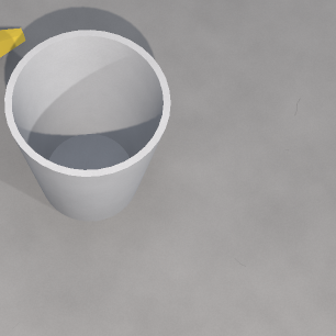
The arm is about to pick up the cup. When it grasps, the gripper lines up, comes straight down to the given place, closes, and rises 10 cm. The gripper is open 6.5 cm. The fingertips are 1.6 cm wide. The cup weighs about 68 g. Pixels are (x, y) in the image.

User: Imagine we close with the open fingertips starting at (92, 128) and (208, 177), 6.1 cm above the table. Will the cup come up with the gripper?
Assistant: Yes.
